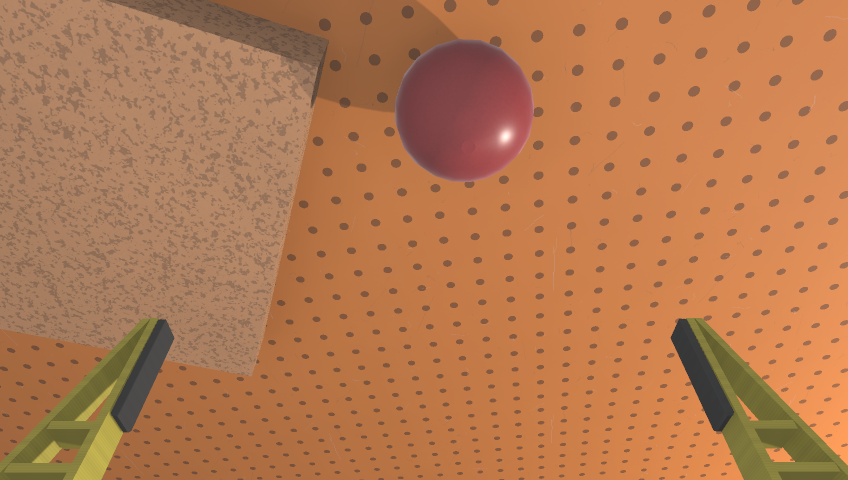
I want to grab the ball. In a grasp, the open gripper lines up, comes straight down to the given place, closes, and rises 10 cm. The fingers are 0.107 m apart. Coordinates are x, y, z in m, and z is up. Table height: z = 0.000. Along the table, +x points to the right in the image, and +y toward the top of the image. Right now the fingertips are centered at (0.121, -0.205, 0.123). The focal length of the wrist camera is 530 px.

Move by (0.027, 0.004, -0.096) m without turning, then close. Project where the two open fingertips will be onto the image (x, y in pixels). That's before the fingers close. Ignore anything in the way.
(346, 108) and (654, 108)

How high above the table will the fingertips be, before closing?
0.026 m

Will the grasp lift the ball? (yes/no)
yes

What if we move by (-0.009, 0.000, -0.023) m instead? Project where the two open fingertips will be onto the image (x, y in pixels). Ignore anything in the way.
(168, 256) and (603, 256)

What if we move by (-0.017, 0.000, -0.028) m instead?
(145, 242) and (566, 242)
